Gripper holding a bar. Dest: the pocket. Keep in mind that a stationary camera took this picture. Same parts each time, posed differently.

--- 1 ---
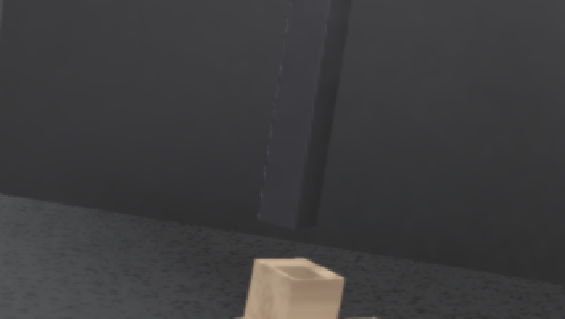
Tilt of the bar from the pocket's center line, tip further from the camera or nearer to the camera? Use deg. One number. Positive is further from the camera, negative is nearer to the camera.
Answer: -1
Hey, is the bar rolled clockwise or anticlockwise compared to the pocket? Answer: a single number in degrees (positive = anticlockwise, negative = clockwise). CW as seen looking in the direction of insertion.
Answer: 20
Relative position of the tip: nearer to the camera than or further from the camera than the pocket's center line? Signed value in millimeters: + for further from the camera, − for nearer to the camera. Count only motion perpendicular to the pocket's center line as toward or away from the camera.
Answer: 11.6
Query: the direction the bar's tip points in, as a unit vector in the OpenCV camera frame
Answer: [-0.16, 0.98, 0.13]

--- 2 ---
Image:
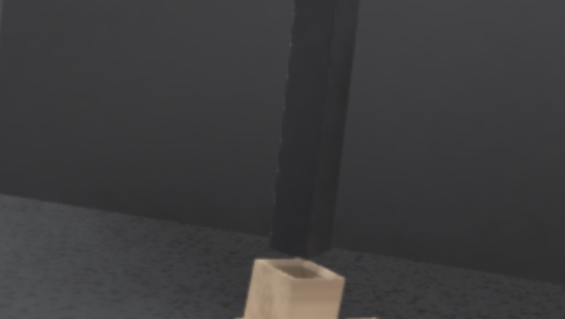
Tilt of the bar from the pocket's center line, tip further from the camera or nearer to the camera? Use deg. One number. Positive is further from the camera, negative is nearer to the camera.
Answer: 9
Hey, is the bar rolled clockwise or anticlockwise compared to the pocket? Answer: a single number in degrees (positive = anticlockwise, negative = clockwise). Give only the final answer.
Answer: 20
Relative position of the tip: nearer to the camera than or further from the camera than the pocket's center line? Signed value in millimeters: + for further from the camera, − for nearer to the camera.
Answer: 1.5
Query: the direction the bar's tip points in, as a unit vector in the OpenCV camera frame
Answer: [-0.11, 0.95, 0.30]

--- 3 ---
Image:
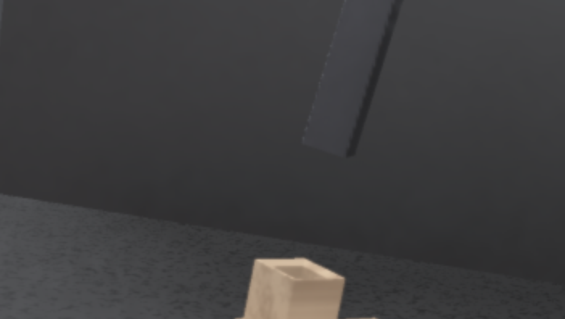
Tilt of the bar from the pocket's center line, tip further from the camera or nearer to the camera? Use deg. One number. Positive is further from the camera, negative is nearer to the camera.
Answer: 0
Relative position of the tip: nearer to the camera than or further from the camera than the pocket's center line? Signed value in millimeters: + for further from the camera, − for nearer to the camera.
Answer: -0.9
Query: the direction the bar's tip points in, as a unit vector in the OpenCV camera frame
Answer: [-0.29, 0.95, 0.14]

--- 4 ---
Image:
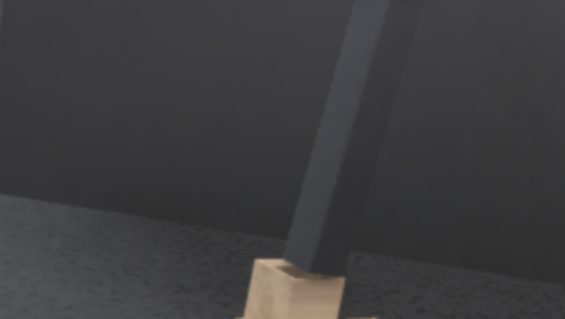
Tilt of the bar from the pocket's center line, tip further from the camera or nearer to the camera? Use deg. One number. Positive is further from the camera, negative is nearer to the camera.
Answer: -3
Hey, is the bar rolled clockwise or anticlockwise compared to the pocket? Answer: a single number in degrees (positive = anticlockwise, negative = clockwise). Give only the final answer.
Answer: 0
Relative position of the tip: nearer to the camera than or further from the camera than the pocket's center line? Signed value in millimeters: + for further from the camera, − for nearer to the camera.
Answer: -3.8
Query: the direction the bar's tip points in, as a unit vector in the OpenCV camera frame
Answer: [-0.28, 0.96, 0.10]

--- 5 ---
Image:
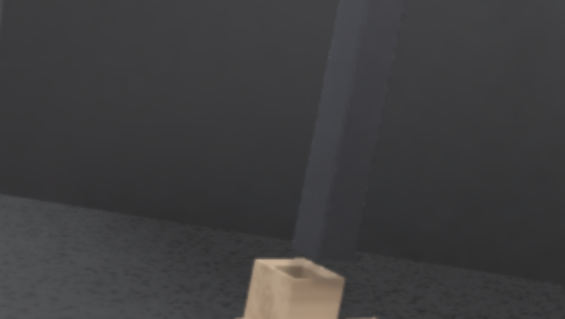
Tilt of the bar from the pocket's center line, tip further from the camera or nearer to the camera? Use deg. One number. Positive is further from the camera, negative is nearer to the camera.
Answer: -3
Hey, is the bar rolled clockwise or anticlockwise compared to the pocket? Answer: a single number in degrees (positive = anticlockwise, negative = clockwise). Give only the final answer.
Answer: -5
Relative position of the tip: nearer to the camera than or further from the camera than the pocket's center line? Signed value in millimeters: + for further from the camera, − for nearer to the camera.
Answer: -6.8
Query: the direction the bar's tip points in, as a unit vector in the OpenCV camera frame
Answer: [-0.19, 0.98, 0.10]

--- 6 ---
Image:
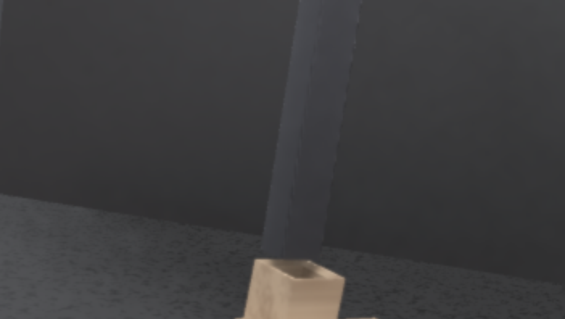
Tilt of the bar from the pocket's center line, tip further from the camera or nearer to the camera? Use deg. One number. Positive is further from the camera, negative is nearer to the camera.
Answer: -3
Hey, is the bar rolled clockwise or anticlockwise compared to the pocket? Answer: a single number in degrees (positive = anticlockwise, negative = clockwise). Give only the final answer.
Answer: -9
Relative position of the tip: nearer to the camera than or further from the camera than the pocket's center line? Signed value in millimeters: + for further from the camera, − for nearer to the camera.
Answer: 5.6
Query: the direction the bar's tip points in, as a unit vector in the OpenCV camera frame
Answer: [-0.16, 0.98, 0.11]
